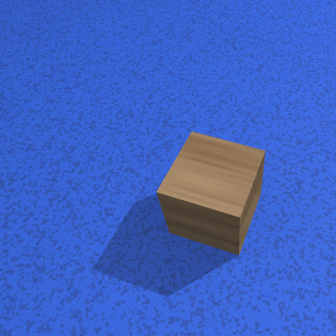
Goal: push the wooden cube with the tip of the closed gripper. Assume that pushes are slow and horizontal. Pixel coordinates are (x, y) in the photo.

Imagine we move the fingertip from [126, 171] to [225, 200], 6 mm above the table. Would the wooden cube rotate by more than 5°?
Yes
